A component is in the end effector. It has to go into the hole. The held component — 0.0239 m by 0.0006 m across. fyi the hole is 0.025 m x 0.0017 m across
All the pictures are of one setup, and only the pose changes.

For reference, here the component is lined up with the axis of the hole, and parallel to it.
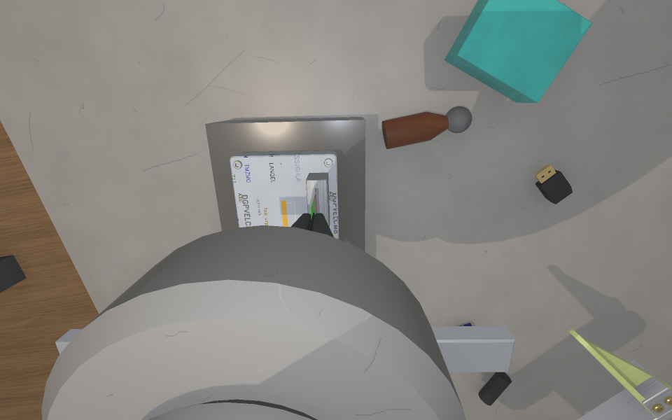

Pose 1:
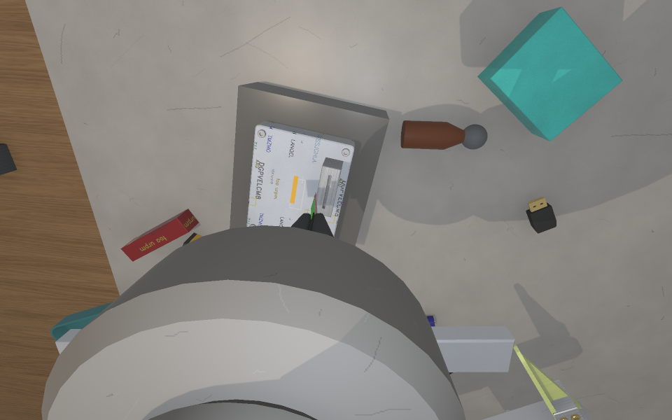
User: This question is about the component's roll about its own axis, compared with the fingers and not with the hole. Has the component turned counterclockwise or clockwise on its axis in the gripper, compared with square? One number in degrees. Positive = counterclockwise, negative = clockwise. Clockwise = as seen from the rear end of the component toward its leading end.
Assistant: 0

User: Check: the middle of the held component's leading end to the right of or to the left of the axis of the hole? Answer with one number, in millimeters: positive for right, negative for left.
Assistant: -2.4

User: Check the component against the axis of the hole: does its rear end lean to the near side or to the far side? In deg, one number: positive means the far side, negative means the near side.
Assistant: -7

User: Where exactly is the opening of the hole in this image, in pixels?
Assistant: [326, 192]

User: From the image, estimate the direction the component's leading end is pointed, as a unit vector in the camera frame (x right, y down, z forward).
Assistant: [0.02, -0.33, 0.95]

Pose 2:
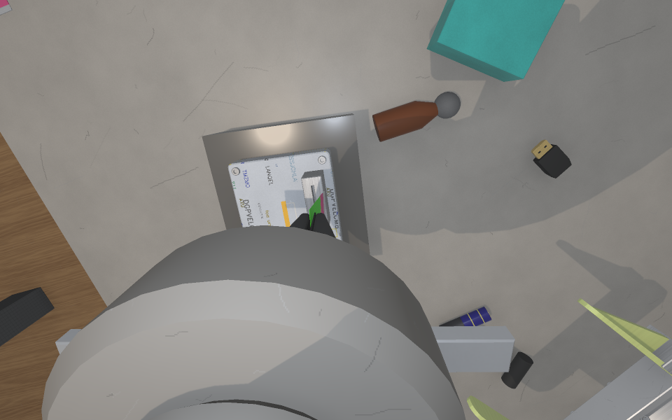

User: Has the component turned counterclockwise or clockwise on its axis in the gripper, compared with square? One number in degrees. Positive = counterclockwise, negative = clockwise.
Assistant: 0

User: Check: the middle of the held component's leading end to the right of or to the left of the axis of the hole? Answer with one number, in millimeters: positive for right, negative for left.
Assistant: +6.7

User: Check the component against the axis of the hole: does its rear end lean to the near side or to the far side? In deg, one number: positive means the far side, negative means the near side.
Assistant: +5

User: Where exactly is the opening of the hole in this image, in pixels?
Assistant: [315, 204]

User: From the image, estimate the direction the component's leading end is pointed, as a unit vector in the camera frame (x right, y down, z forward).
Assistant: [0.21, -0.36, 0.91]

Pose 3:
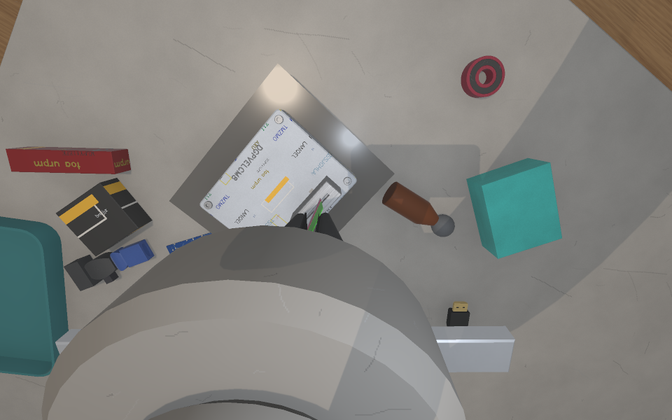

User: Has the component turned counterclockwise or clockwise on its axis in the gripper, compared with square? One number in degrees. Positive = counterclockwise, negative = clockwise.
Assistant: -26

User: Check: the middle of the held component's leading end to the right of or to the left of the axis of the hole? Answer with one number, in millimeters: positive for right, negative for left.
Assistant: -1.0

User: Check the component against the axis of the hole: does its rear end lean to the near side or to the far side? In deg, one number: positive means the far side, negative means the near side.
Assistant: -5

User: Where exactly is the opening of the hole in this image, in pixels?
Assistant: [315, 208]

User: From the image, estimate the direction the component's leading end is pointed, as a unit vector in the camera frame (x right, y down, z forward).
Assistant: [-0.09, -0.20, 0.97]

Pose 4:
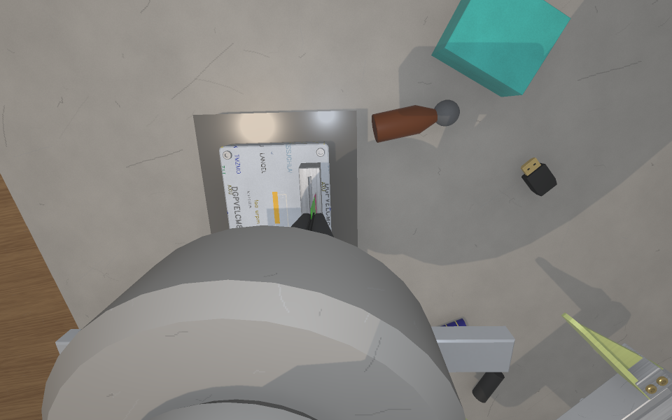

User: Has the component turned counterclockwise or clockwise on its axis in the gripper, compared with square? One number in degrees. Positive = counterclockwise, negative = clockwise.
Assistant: 0

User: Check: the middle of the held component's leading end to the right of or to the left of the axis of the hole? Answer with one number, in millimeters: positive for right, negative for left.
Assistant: +5.0

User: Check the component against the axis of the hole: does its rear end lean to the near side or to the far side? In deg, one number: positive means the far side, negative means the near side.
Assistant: +3

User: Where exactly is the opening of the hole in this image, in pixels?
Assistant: [310, 196]

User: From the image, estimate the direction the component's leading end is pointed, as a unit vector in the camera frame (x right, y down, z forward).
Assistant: [0.02, -0.33, 0.95]

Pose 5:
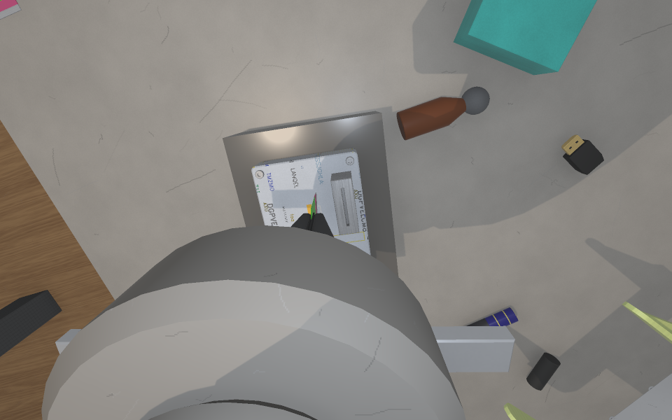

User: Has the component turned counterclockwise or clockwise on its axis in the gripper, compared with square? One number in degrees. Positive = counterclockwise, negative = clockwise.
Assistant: 0

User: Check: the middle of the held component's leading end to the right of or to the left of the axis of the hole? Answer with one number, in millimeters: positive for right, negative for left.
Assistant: -17.3

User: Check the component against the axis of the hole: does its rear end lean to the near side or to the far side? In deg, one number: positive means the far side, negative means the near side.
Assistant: 0

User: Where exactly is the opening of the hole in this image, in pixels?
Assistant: [345, 207]

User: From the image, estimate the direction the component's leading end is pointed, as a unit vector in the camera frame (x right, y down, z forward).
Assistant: [0.02, -0.33, 0.95]
